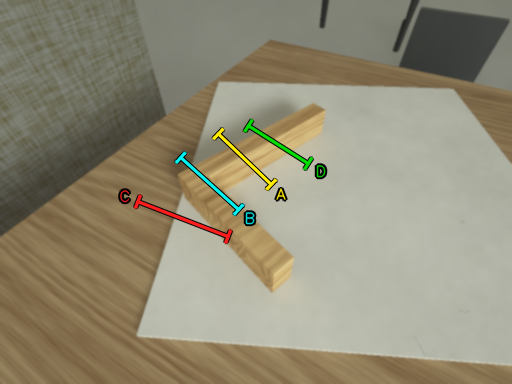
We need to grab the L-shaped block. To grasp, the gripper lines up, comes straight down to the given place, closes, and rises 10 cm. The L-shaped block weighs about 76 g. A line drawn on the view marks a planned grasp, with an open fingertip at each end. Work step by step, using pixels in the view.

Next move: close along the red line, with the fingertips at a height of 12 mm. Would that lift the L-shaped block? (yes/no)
Open fingertips: (137, 201) and (228, 236)
Way in: a finger hits the L-shaped block at (225, 224).
Answer: no
